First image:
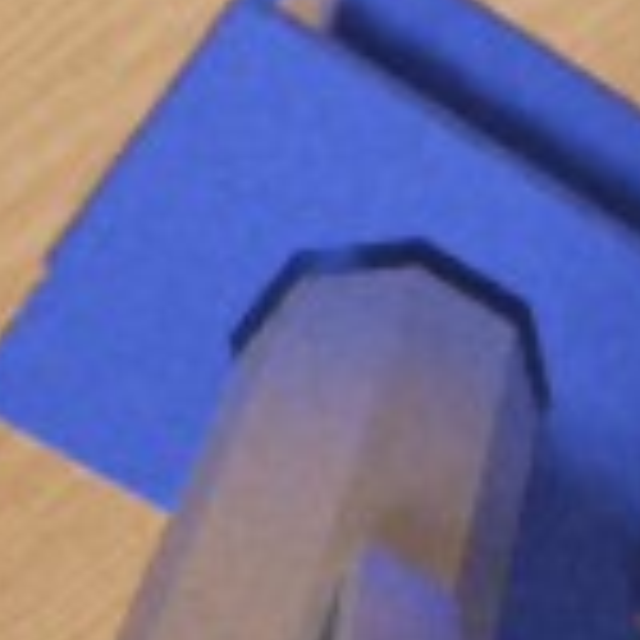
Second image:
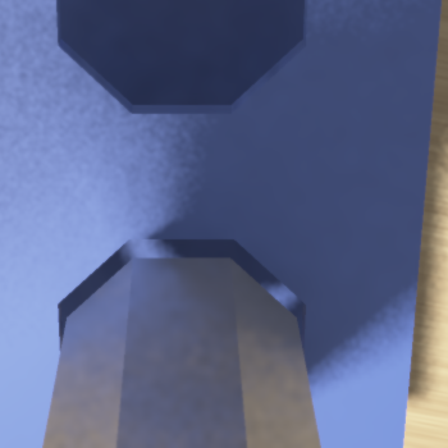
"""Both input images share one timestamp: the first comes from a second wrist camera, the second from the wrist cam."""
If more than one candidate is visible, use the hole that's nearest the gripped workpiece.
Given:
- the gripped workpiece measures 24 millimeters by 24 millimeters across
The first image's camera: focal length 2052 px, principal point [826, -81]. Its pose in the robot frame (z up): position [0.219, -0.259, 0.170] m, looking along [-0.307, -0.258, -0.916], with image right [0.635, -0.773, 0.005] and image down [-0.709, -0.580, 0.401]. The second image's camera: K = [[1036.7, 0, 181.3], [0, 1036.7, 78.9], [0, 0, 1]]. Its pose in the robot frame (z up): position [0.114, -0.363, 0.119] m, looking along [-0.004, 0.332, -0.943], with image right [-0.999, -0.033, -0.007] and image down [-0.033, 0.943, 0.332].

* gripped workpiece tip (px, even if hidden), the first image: [391, 382]
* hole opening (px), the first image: [391, 373]
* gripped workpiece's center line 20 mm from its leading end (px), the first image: [341, 541]
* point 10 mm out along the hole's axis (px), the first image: [368, 447]
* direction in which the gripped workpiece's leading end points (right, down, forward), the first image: [0.00, -0.41, 0.91]
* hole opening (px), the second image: [181, 348]
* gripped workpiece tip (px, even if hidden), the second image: [181, 352]
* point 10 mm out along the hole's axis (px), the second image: [181, 406]
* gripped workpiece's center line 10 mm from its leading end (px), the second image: [181, 411]
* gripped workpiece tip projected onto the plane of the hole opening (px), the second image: [181, 346]
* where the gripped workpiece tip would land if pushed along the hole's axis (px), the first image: [394, 374]
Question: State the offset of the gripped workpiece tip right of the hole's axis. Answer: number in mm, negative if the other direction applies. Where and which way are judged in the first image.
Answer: 0.2
